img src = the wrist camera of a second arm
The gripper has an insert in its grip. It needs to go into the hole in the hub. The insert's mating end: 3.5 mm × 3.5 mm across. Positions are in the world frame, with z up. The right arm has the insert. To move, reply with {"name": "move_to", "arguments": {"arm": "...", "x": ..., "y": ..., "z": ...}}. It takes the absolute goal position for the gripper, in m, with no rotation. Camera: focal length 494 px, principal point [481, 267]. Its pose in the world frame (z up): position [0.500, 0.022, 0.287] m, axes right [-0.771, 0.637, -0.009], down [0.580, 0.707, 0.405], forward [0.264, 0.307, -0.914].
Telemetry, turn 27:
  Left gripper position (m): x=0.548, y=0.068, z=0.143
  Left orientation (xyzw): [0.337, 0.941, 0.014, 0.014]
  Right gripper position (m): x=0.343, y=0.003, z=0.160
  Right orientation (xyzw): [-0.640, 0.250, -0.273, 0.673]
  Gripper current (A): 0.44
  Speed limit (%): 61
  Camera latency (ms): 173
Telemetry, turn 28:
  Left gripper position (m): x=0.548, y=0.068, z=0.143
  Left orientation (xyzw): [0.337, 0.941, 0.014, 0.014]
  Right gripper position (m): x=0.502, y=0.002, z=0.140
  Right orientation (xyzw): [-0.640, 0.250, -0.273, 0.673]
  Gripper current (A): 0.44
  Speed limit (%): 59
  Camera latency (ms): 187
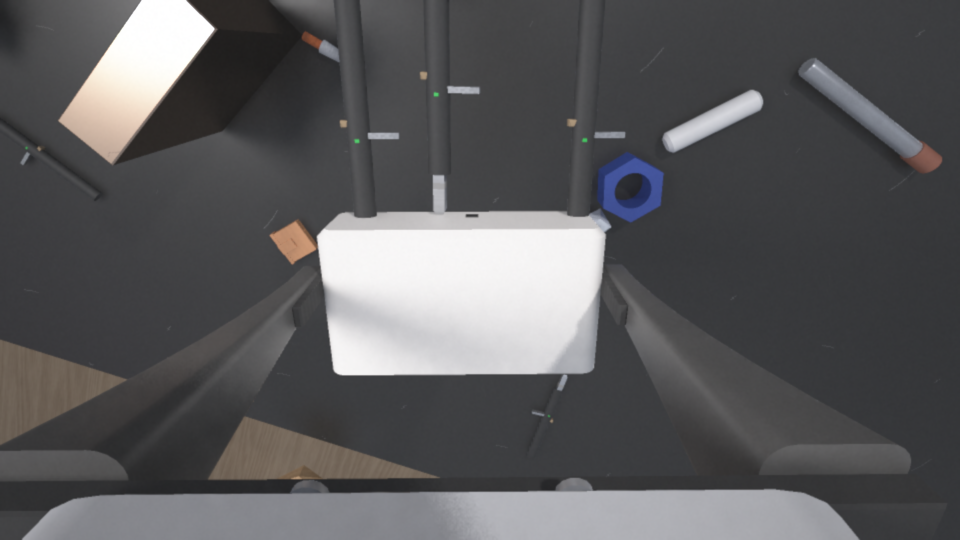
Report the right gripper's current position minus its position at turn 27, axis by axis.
x=0.159, y=-0.001, z=-0.020

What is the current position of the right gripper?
x=0.502, y=0.002, z=0.140

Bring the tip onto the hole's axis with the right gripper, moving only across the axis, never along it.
{"name": "move_to", "arguments": {"arm": "right", "x": 0.494, "y": 0.008, "z": 0.142}}
